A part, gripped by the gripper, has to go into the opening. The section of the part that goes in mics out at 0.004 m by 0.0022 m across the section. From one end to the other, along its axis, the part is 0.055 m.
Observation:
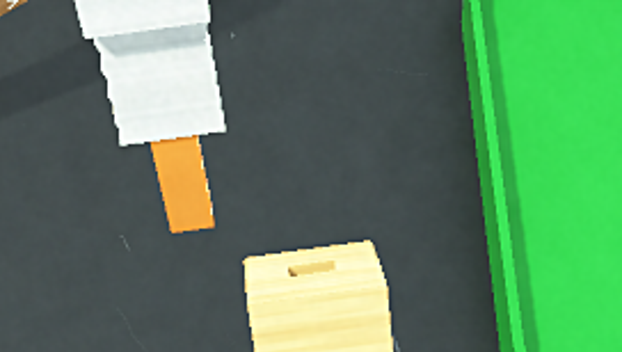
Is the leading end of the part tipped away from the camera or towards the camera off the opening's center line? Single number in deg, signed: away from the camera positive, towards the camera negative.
17
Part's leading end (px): (192, 223)
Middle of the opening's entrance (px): (312, 268)
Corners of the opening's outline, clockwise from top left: (287, 266), (334, 260), (336, 270), (289, 277)
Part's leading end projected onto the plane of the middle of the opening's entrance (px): (203, 281)
